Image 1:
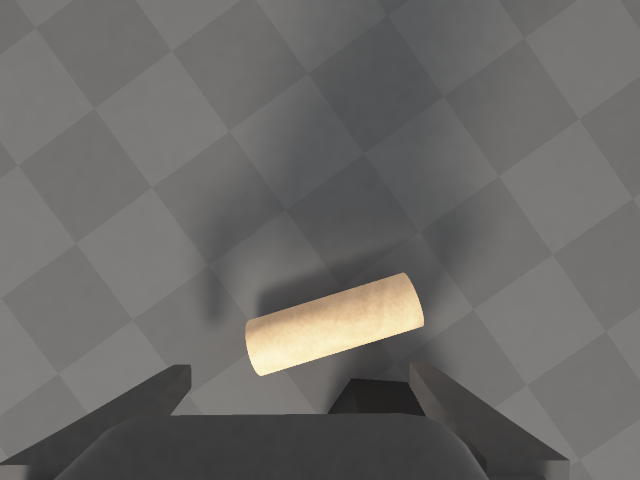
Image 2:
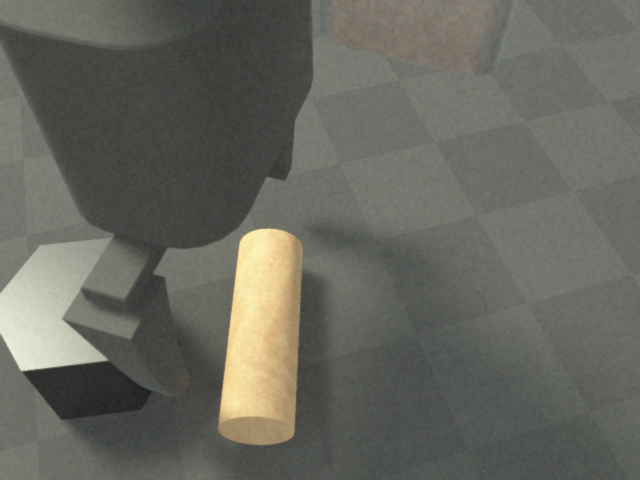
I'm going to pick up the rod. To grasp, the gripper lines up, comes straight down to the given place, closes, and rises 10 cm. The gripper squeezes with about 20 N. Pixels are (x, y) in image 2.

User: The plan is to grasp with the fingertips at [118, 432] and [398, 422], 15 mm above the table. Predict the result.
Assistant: It's held firmly, and lifts cleanly.
